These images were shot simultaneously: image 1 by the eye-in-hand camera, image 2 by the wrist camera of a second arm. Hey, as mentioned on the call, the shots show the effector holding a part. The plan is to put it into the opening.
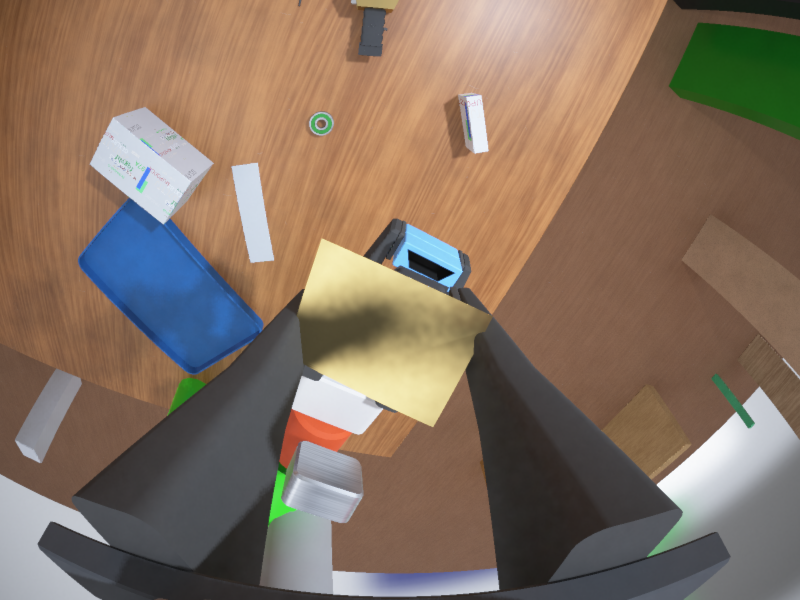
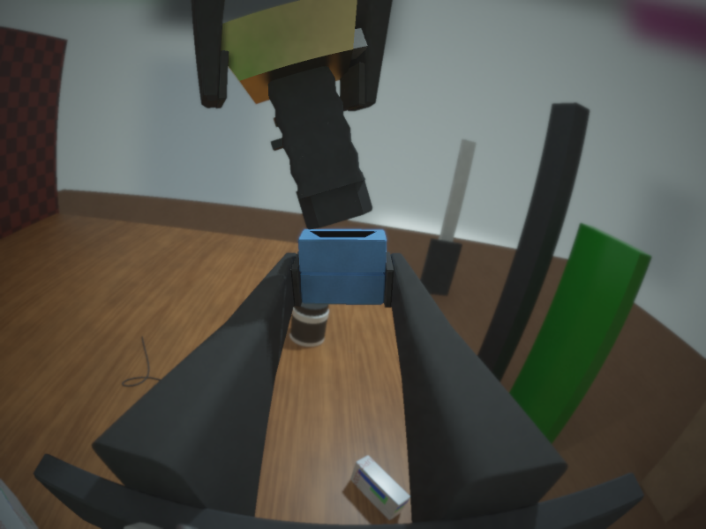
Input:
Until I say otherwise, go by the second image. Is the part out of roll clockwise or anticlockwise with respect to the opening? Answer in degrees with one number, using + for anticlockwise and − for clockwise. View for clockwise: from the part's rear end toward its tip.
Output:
+7
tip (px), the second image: (341, 220)
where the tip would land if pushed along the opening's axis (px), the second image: (341, 238)
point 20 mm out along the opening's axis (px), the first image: (428, 291)
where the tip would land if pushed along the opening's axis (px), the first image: (421, 276)
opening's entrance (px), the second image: (342, 234)

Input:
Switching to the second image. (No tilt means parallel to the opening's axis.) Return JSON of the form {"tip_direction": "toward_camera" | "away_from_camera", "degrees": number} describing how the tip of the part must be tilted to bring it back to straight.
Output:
{"tip_direction": "away_from_camera", "degrees": 10}

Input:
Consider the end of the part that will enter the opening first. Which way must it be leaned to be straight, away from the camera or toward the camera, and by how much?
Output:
Away from the camera, 10°
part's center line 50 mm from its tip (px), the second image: (297, 74)

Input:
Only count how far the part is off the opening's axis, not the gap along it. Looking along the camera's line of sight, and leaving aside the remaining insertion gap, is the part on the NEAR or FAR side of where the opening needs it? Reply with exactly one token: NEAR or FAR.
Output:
NEAR
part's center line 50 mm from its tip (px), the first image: (394, 318)
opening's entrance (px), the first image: (427, 267)
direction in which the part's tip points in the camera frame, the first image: [0.21, -0.25, 0.94]
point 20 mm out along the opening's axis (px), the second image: (342, 174)
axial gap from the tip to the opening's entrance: 5.9 mm
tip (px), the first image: (421, 283)

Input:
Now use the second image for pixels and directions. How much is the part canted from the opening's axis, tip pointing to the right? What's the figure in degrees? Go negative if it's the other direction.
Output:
+16
